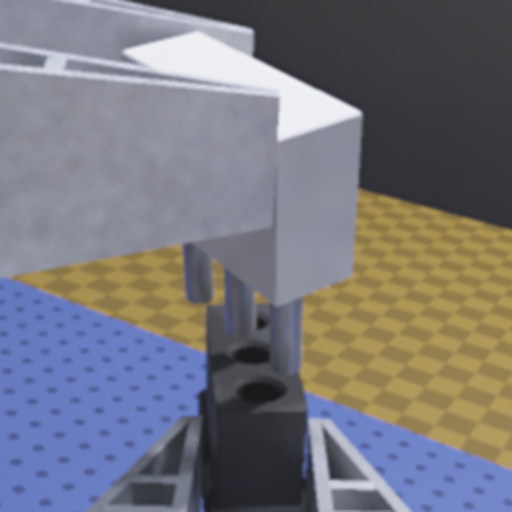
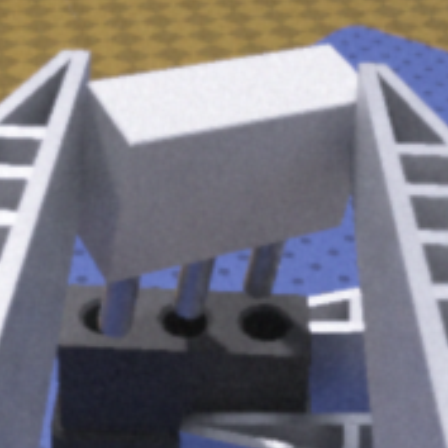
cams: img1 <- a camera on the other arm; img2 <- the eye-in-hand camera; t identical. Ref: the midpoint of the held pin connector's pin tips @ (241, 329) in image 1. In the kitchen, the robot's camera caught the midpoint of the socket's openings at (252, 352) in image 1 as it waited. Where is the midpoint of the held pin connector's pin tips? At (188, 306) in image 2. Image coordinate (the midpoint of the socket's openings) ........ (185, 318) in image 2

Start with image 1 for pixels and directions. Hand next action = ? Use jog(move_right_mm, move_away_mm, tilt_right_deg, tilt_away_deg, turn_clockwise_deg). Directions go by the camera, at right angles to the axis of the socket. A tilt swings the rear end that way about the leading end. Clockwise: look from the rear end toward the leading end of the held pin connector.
jog(2.0, 0.6, 3, 9, 31)
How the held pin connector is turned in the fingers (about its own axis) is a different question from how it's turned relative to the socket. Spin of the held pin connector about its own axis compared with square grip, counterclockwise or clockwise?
Counterclockwise
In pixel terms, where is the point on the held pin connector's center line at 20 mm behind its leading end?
(237, 215)
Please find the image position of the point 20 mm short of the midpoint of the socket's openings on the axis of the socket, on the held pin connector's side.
(256, 233)
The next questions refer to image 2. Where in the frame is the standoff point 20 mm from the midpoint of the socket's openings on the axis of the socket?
(188, 212)
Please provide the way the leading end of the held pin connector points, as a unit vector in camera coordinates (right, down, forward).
[-0.17, 0.80, 0.57]
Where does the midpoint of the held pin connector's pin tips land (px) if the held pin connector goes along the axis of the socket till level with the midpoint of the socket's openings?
(187, 328)
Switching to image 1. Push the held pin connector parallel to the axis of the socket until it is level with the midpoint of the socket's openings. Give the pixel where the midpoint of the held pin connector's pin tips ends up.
(240, 353)
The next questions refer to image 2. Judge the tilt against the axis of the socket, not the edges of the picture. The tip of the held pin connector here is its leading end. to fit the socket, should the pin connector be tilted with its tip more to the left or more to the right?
right
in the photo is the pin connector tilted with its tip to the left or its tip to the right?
left
